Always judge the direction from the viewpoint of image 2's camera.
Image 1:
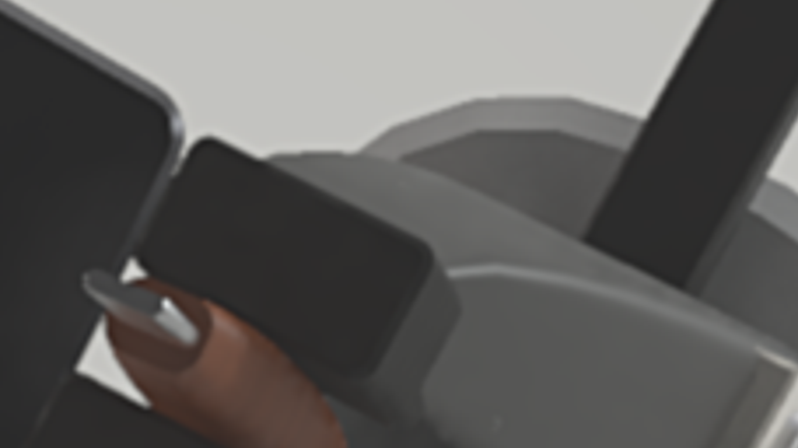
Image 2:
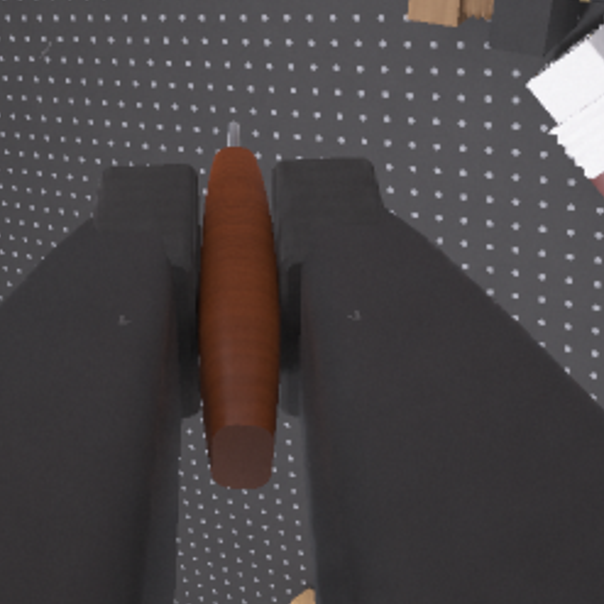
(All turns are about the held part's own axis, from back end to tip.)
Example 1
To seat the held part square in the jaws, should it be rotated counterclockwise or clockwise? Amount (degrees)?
4 degrees counterclockwise
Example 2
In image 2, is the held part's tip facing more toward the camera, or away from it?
away
